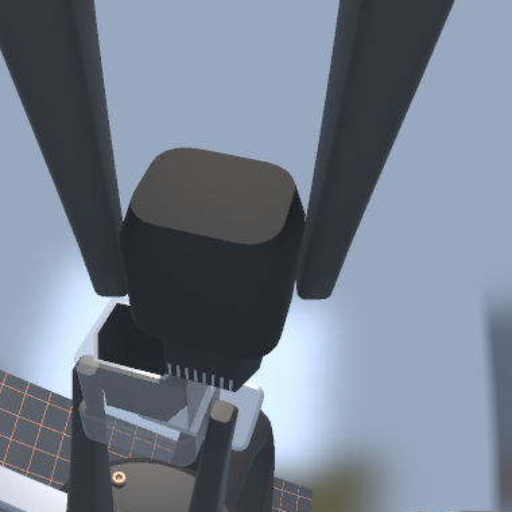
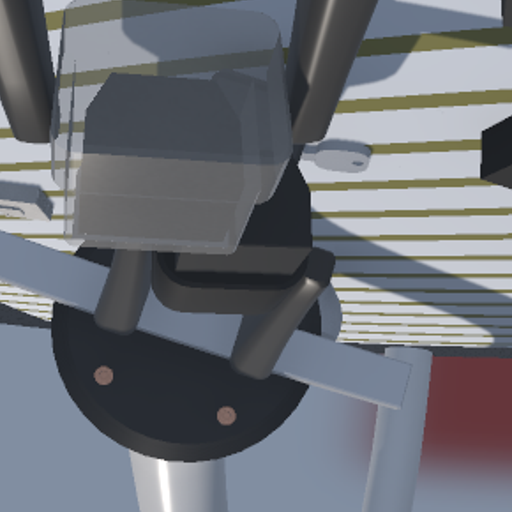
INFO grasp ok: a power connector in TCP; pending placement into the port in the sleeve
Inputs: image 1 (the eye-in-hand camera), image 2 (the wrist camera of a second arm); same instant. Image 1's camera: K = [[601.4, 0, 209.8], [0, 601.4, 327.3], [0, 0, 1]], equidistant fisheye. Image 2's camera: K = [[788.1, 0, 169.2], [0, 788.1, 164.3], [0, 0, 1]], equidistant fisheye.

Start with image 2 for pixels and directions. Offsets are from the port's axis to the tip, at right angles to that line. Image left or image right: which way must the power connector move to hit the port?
Image left
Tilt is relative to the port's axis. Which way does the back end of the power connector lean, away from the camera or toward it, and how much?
Away from the camera, 10 degrees.
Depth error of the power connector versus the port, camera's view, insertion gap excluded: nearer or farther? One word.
farther
